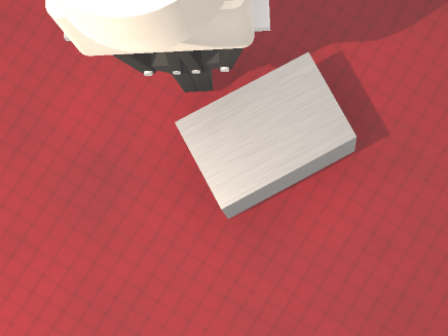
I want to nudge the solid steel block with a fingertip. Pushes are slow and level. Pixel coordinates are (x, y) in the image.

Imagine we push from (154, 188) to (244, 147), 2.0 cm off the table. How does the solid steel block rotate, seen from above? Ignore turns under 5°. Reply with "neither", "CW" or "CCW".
neither
